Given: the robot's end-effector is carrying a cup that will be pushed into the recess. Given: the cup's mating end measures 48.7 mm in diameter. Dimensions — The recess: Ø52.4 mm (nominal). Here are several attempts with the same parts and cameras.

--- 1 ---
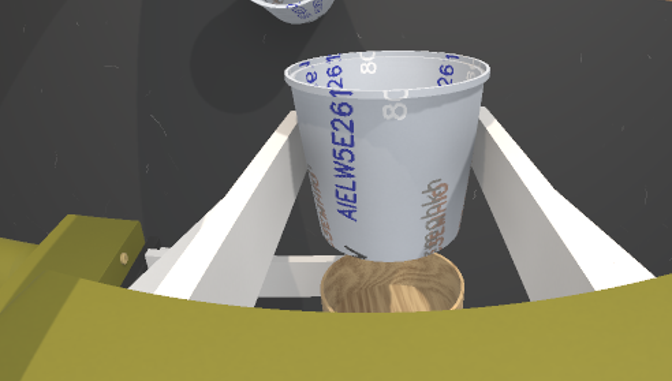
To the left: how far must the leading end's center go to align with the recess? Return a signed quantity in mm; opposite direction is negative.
-0.2
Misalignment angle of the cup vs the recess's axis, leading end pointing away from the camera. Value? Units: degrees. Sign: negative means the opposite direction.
0
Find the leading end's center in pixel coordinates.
[390, 221]
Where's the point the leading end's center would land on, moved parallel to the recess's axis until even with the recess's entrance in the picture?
[391, 283]

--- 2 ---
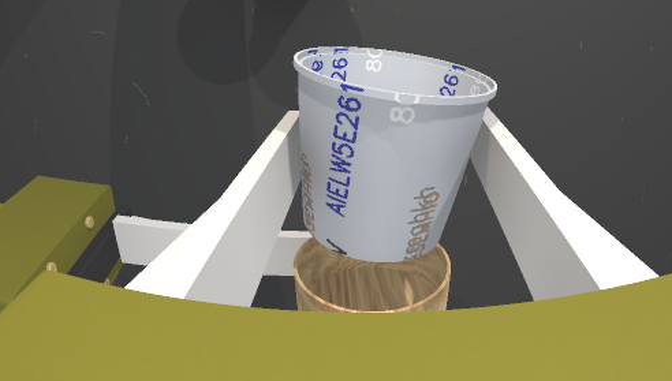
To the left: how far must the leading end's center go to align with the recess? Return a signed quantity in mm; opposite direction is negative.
+0.1
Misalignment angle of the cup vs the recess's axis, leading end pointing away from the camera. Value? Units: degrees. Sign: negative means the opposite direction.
0
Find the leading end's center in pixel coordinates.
[372, 220]
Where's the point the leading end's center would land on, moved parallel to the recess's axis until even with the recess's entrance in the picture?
[372, 249]

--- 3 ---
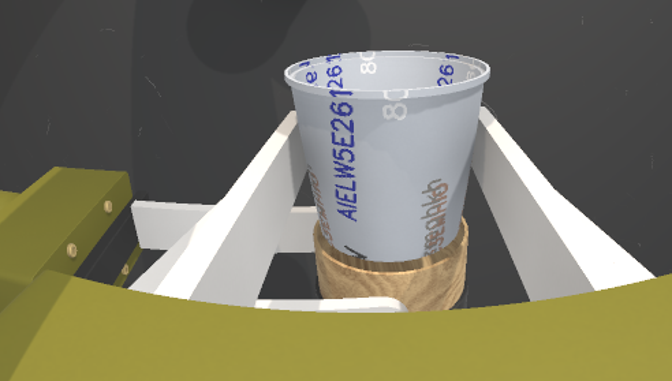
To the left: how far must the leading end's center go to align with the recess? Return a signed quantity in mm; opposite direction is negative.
0.0
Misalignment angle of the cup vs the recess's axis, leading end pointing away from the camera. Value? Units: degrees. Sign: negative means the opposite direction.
0
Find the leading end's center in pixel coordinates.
[390, 221]
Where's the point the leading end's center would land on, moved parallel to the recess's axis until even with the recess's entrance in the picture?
[390, 228]

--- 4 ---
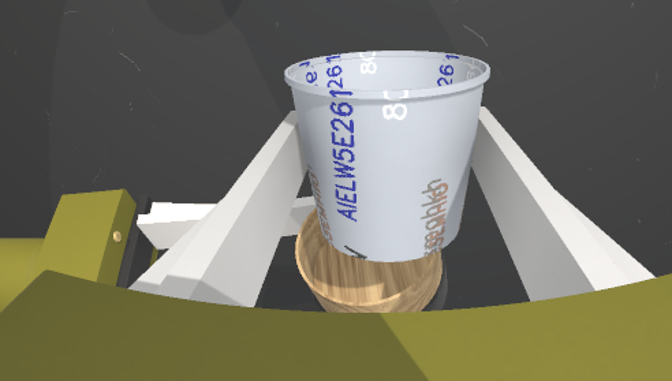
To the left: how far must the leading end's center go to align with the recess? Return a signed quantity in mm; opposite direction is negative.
+10.6
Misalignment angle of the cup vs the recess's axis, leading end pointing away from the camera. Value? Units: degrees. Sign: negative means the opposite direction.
-22
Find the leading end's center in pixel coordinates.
[390, 221]
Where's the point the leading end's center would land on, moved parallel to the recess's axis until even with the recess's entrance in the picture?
[394, 238]
